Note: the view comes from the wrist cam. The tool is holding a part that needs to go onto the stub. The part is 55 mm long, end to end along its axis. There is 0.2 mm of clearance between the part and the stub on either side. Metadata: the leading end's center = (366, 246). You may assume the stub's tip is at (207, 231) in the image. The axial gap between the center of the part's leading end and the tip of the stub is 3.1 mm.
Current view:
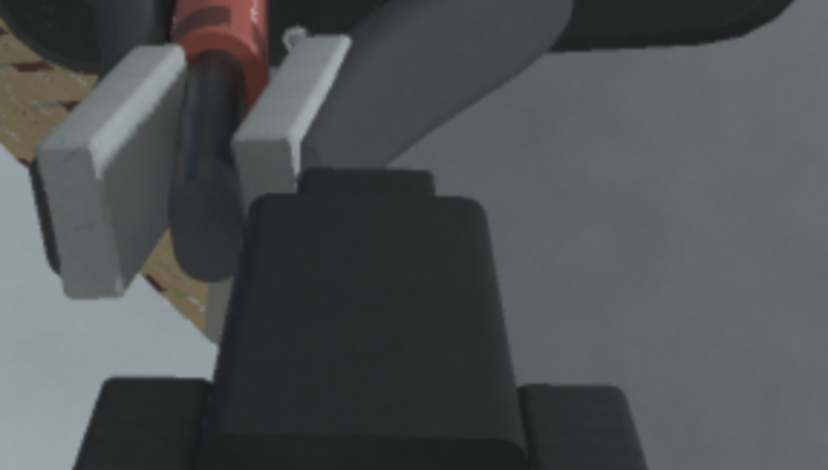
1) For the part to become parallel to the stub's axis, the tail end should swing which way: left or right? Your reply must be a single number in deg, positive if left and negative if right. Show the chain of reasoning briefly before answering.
Leading end at (366, 246)
30 mm back along its center line: (363, 419)
If it were straight, that would be at (396, 417)
The difference has a component of 33.1 px left
At about 13.85 px/mm, that's 33.1 / 13.85 = 2.4 mm
Its tail end leans asin(2.4 / 30) = 5° that way, so its leading end points right
Final answer: -5

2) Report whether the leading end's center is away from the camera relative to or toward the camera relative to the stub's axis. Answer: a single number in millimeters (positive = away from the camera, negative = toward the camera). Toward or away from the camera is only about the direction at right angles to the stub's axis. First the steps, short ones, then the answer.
Leading end at (366, 246), stub at (207, 231)
Gap along the axis ≈ 3.1 mm
Pushed straight on, it lands at (364, 233)
Its miss has a component of 10.6 px away from the camera
Scale that way ≈ 9.9 px/mm
Offset = 10.6 / 9.9 = 1.1 mm
Final answer: 1.1

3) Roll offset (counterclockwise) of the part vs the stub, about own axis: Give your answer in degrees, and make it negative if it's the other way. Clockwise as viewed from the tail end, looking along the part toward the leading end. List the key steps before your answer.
Across its leading end, its midline runs from (301, 245) to (431, 248)
Matched to the stub, that would run from (301, 253) to (431, 240)
So it's rolled about 7° clockwise
Final answer: -7

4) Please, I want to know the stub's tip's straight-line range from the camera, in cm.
13.7 cm

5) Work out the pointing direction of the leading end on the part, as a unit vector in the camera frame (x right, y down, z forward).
[0.01, -0.37, 0.93]

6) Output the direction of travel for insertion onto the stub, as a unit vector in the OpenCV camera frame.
[-0.07, -0.36, 0.93]
